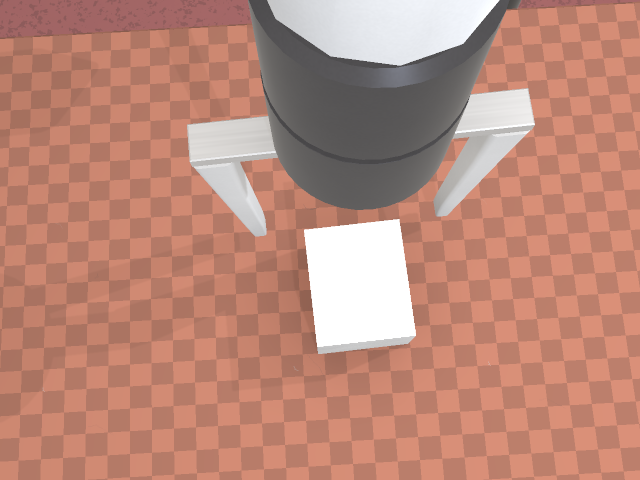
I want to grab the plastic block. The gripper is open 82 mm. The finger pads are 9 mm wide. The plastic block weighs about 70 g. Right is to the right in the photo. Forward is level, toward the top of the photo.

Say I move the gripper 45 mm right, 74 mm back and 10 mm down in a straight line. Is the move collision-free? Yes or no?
No
